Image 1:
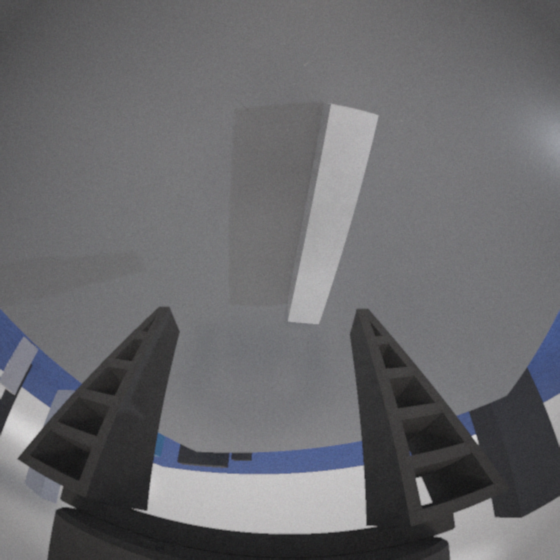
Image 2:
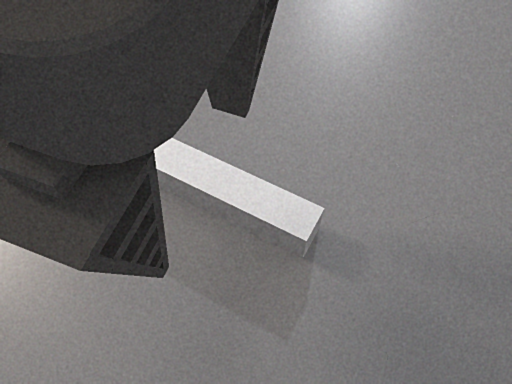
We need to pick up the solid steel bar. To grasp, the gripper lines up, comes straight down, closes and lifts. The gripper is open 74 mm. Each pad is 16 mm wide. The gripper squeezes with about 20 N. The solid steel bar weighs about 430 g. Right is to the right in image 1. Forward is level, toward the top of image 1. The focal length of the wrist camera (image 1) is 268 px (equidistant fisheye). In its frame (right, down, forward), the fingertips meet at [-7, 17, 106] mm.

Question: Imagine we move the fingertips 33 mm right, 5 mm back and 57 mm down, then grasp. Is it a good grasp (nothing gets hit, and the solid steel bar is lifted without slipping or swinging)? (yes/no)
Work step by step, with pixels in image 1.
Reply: Open fingertips: [261, 252] and [386, 254]
Their height above the table: 8 mm
Way in: clear.
The fingers overlap it by 14 mm from their tips.
Width at the pads: 21 mm
Once gripped, the pads press on it head-on.
Weight: about 430 g
Center of mass: [323, 228], 18 mm horizontally from the middle of where it's gripped
The pads can hold that.
Answer: yes
